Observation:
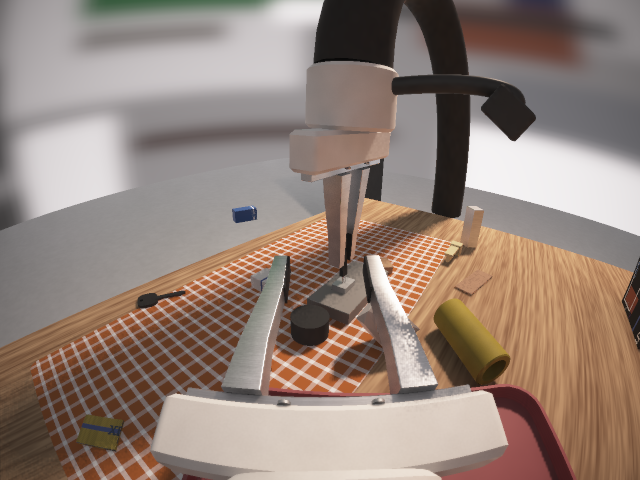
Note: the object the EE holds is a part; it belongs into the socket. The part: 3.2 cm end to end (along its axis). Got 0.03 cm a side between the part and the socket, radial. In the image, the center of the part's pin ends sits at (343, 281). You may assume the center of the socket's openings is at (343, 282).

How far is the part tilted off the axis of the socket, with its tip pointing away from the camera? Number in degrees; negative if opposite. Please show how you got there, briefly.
If it were straight, the part would be seen about 59° from end-on
It's seen about 68° from end-on
Its upper end leans 68 - 59 = 9° away from the camera, so its tip points toward the camera
Answer: -9
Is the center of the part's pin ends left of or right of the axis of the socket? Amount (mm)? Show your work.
Tip at (343, 281), socket at (343, 282)
Gap along the axis ≈ 0.5 mm
Pushed straight in, it lands at (343, 282)
Its miss has a component of 0.2 px right
Scale that way ≈ 1.04 px/mm
Offset = 0.2 / 1.04 = 0.2 mm
Answer: 0.2 mm right
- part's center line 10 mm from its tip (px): (343, 271)
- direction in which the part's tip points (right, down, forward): [0.06, 0.97, 0.24]
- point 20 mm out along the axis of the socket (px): (344, 263)
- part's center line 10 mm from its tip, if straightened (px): (344, 272)
